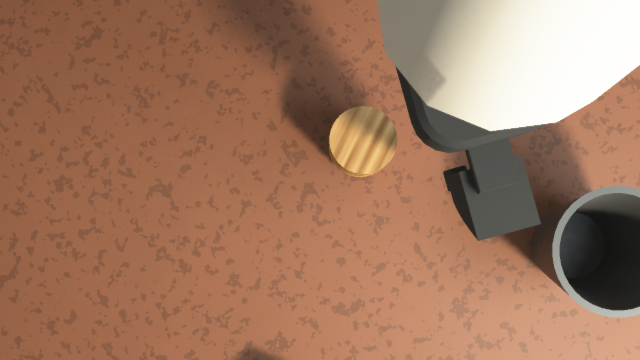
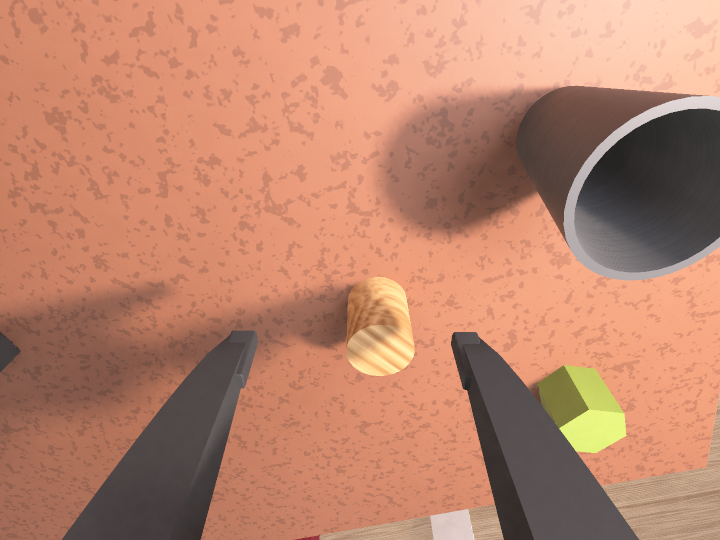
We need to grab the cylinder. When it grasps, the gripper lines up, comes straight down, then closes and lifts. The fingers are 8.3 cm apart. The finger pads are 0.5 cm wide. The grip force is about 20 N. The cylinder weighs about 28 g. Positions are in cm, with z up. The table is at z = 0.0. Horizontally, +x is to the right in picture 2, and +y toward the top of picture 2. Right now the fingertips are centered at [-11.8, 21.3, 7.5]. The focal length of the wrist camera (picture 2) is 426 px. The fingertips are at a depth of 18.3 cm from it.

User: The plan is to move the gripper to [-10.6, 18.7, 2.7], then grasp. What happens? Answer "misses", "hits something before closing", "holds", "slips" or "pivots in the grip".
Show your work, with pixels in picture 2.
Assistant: Open fingertips: [302, 315] and [450, 316]
Their height above the table: 2.7 cm
Way in: clear.
The fingers overlap it by 1.8 cm from their tips.
Width at the pads: 3.3 cm
Once gripped, the pads press on it about 25° from head-on.
Weight: about 28 g
Center of mass: [378, 324], 1.0 cm horizontally from the middle of where it's gripped
The pads can hold that.
Answer: holds
